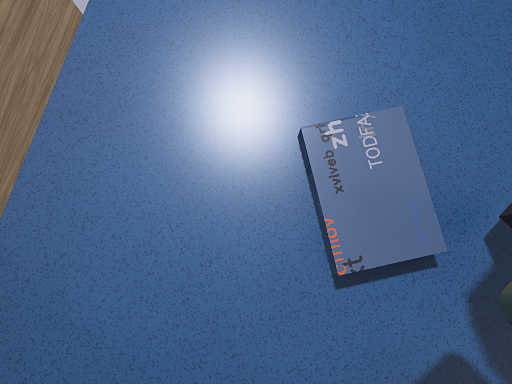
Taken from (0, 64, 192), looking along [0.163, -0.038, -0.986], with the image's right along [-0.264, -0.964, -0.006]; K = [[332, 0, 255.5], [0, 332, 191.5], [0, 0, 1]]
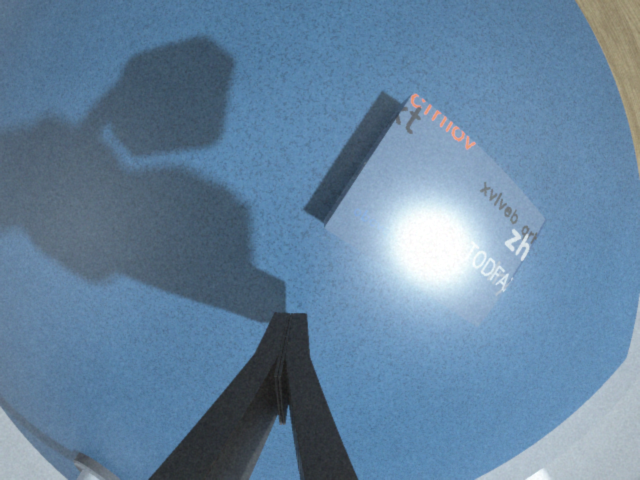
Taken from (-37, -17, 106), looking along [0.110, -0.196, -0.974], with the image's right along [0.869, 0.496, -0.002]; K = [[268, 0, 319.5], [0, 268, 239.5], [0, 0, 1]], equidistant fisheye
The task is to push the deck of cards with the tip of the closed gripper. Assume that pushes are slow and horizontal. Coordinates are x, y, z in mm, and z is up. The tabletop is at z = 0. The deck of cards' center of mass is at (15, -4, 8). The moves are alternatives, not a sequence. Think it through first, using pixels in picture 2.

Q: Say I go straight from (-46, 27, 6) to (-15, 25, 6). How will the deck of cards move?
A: Center of mass: (448, 219)
Path: (356, 73) to (422, 117)
Looking along the push, its line passes 27 mm left of the center of mass.
Pushing on the left turns it clockwise.
Answer: It slides, and turns clockwise by about 10° (seen from above).

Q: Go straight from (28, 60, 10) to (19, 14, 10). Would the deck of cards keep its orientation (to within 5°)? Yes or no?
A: Center of mass: (448, 219)
Path: (529, 117) to (477, 188)
The line of the push goes through the center of mass.
That leaves almost no lever to turn it.
Answer: Yes

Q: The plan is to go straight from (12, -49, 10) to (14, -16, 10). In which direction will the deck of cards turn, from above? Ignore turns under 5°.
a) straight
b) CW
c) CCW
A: Center of mass: (448, 219)
Path: (385, 310) to (432, 246)
The line of the push goes through the center of mass.
That leaves almost no lever to turn it.
Answer: a

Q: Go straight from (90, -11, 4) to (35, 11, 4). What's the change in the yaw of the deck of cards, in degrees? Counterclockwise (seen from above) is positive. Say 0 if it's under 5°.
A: Center of mass: (448, 219)
Path: (528, 302) to (491, 214)
Looking along the push, its line passes 21 mm right of the center of mass.
Pushing on the right turns it counterclockwise.
Answer: 24

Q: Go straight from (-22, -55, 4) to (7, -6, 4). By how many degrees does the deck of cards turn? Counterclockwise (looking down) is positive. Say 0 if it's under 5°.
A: Center of mass: (448, 219)
Path: (304, 279) to (428, 213)
Looking along the push, its line passes 5 mm left of the center of mass.
Pushing on the left turns it clockwise.
Answer: -27

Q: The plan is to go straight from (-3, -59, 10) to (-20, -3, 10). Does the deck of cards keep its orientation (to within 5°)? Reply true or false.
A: Center of mass: (448, 219)
Path: (340, 313) to (380, 170)
Looking along the push, its line passes 33 mm left of the center of mass.
Pushing on the left turns it clockwise.
Answer: false

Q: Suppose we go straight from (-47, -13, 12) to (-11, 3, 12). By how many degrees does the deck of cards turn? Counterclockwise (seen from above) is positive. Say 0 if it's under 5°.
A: Center of mass: (448, 219)
Path: (299, 155) to (409, 168)
Looking along the push, its line passes 17 mm left of the center of mass.
Pushing on the left turns it clockwise.
Answer: -7
